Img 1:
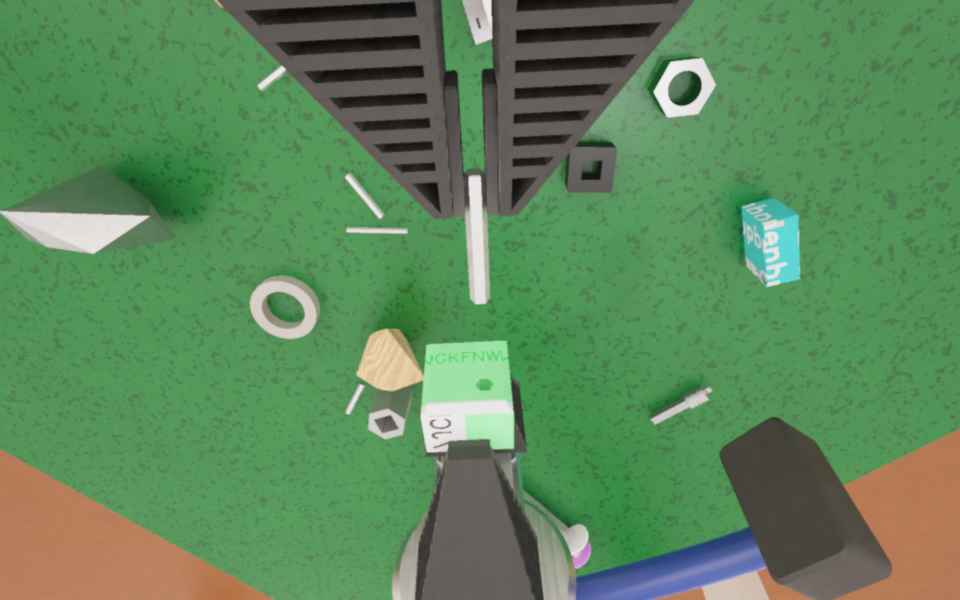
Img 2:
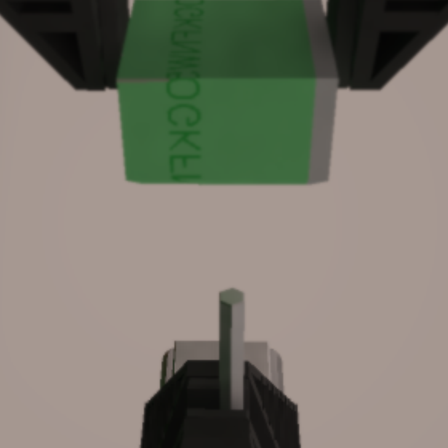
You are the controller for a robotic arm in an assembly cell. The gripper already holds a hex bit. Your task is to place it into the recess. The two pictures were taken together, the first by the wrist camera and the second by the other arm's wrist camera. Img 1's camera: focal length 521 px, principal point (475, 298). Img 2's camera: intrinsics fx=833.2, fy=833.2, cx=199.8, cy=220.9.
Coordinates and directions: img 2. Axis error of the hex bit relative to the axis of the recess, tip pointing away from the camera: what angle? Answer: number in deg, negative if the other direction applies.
0
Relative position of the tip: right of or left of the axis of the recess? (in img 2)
left
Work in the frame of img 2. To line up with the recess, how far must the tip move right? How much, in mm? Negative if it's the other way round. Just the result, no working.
3.9
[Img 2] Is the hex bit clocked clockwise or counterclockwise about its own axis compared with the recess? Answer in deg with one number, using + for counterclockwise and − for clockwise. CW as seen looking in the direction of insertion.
2
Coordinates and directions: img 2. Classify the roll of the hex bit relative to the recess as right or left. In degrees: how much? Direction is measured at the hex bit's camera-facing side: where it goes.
2 degrees left
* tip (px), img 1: (480, 299)
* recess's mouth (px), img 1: (484, 383)
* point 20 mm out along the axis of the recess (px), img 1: (481, 322)
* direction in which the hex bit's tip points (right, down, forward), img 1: [0.04, 0.78, 0.62]
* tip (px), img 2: (232, 296)
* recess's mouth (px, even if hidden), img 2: (263, 163)
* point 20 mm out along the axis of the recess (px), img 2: (259, 278)
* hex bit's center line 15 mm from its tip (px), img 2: (231, 365)
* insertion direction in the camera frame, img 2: [-0.02, -0.79, -0.62]
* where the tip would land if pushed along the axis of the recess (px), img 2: (233, 164)
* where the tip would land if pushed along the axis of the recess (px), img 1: (484, 372)
